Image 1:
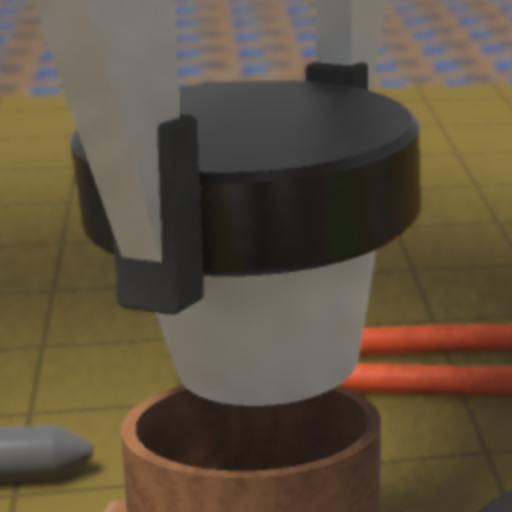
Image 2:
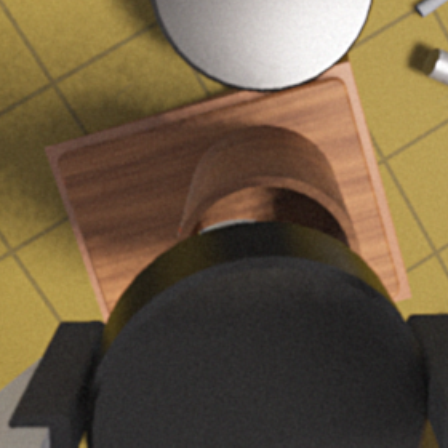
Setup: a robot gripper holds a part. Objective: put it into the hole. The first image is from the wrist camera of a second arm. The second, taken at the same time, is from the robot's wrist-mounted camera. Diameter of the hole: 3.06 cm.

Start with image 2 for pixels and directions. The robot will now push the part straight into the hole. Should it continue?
No. Swing the part's back end 6 degrees to the left, pivoting on its leading end. Move the part 5 mm to the right. Then guide it straight in.
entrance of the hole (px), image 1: [253, 421]
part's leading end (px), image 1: [268, 362]
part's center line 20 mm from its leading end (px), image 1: [257, 223]
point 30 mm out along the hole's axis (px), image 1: [247, 202]
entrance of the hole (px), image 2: [267, 267]
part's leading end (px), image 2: [238, 286]
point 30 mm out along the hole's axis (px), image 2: [272, 371]
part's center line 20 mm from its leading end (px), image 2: [251, 357]
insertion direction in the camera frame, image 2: [-0.02, -0.15, 0.99]
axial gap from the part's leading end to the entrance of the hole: 7 mm
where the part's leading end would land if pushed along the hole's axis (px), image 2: [239, 268]
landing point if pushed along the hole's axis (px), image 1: [269, 407]

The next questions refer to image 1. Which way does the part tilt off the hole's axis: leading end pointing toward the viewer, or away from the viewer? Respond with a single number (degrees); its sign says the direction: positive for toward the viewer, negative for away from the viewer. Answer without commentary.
-6

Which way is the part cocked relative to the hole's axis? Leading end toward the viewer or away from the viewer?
away
